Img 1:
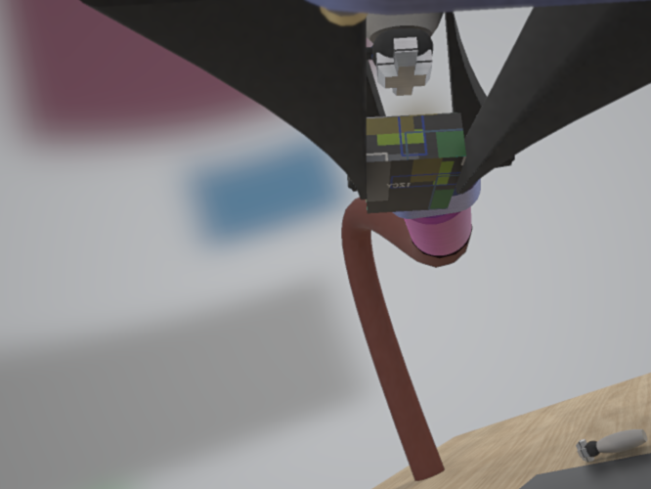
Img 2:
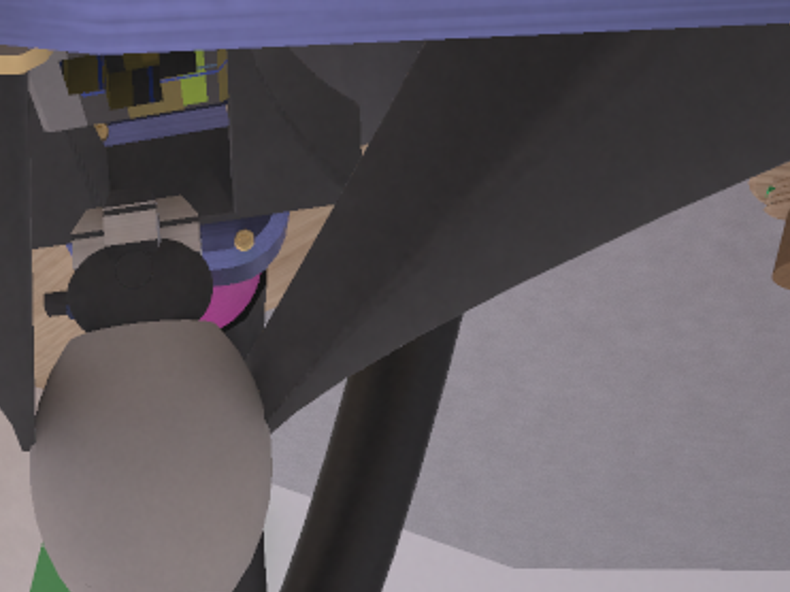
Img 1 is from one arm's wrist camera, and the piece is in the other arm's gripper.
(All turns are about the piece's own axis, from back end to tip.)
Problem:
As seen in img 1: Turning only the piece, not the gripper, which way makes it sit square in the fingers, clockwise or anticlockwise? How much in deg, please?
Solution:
anticlockwise, 12 degrees

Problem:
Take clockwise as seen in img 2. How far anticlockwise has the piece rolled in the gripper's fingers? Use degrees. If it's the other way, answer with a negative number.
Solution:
+12

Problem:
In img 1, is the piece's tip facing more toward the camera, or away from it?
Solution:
toward
